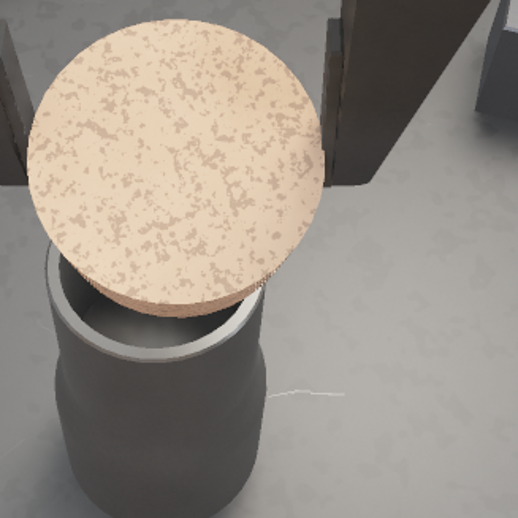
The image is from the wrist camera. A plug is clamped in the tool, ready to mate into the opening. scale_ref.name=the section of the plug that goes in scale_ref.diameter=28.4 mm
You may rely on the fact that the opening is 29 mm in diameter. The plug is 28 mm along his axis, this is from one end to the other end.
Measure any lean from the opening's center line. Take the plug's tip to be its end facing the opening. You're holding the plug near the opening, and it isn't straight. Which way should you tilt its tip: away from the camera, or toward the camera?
toward
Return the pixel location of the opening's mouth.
[156, 261]
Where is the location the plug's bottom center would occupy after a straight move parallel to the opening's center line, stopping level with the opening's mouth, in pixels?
[179, 318]
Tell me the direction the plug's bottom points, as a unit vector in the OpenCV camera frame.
[-0.05, 0.26, 0.97]
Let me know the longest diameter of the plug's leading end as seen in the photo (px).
171 px
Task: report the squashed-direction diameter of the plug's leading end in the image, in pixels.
165 px
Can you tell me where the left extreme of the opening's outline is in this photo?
[58, 264]
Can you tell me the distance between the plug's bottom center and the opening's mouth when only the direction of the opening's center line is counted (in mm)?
25.0 mm
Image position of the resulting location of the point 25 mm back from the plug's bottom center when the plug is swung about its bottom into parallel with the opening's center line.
[178, 92]
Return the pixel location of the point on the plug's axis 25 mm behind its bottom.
[177, 164]
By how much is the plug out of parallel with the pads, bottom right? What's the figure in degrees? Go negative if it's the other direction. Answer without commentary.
-4
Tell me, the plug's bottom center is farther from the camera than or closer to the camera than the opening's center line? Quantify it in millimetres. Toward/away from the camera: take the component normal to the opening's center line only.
Closer, 9.7 mm
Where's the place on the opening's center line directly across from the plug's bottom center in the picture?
[152, 160]
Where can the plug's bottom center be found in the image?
[178, 222]
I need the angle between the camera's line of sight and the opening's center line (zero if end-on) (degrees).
32°
